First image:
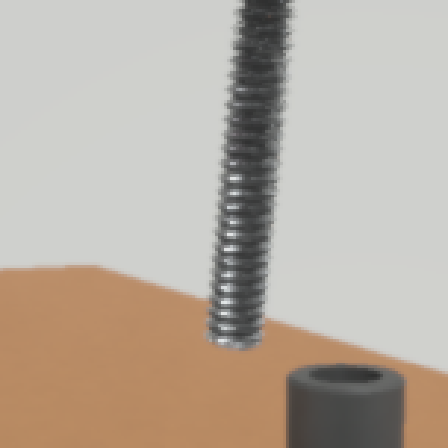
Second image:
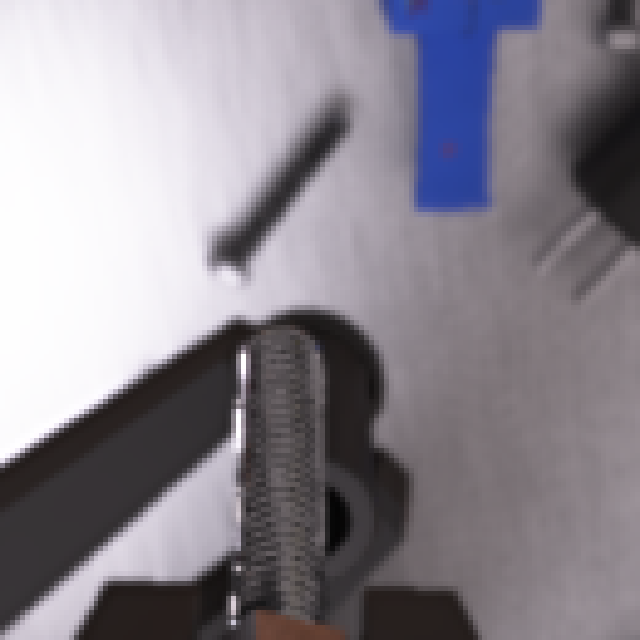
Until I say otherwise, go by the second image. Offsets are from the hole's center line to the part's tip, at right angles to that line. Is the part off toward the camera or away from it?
toward

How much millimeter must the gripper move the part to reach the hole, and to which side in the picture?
2 mm to the right

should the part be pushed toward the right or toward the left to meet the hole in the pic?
toward the right

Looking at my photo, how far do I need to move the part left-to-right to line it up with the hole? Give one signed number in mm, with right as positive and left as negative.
+2 mm

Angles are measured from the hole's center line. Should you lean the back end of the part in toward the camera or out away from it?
toward

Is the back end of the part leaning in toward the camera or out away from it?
away
